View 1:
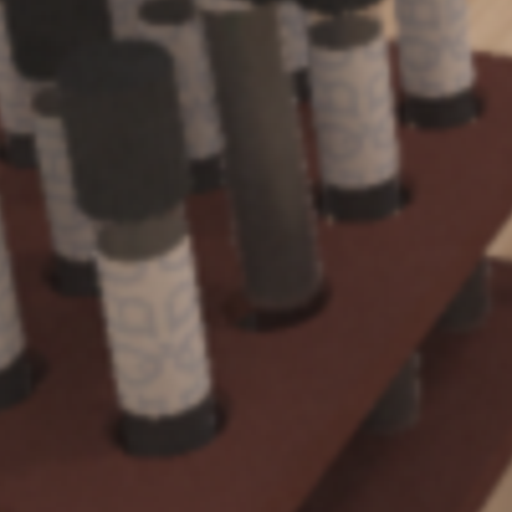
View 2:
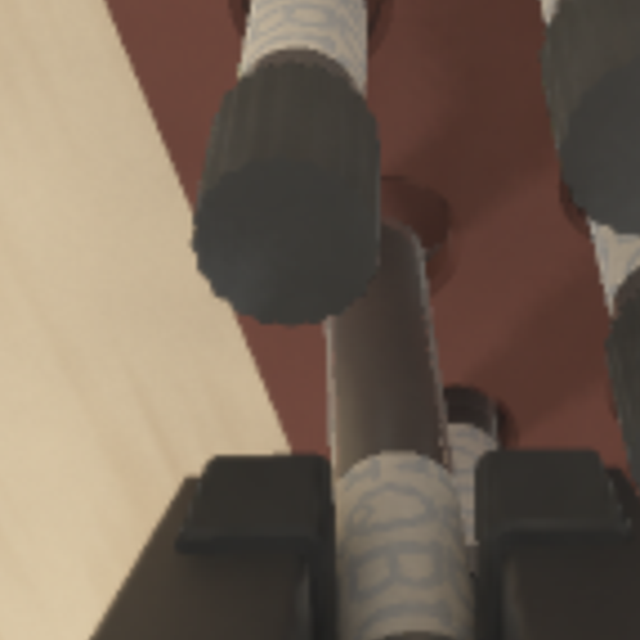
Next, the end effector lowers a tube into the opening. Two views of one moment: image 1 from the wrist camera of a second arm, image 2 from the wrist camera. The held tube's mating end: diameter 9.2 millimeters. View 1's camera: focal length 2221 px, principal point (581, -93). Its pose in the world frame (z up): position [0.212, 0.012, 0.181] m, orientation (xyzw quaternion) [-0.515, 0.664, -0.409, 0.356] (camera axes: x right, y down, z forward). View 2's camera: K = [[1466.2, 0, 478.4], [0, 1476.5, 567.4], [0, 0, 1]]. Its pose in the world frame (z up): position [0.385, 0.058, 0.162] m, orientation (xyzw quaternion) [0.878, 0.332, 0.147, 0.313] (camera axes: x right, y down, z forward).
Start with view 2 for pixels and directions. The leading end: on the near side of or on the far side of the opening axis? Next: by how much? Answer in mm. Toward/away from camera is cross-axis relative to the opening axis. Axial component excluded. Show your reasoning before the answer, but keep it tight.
View 2: leading end at (372, 254), opening at (389, 243)
View 1: leading end at (283, 289), opening at (273, 297)
Let g be the gap along the axis, d the offset away from view 2's camera, and s the offset to the right in view 2
s ≈ -1.6 mm
In view 2 it looks 0.9 mm out along the axis: 0.47 g + 0.88 d + 0.01 s = 0.9
In view 1 it looks 0.6 mm out along the axis: 0.83 g + 0.36 d + 0.41 s = 0.6
Solving: g = 1.4 mm, d = 0.3 mm
=> Far side, 0.3 mm
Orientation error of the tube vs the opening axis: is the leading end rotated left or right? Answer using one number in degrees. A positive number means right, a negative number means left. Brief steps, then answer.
Leading end at (372, 254)
50 mm back along its center line: (406, 624)
If it were straight, that would be at (369, 623)
The difference has a component of 37.5 px right
At about 15.1 px/mm, that's 37.5 / 15.1 = 2.5 mm
Its back end leans asin(2.5 / 50) = 3° that way, so its leading end points left
=> -3
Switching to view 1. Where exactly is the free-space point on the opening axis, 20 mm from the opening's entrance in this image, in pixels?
(253, 144)
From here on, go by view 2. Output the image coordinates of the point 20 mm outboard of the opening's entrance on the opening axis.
(390, 361)
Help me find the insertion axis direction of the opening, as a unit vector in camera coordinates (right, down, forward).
[-0.05, -0.65, 0.76]
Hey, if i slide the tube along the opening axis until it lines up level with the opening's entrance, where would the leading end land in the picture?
(372, 247)
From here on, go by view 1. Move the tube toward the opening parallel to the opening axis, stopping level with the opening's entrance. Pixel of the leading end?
(285, 300)
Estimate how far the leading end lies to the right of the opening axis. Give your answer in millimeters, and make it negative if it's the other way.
1.3
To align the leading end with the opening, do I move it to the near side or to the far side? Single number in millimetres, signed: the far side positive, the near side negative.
0.9
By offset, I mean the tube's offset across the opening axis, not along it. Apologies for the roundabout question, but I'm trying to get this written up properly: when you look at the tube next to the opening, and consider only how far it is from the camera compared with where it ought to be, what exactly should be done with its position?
Move it farther from the camera
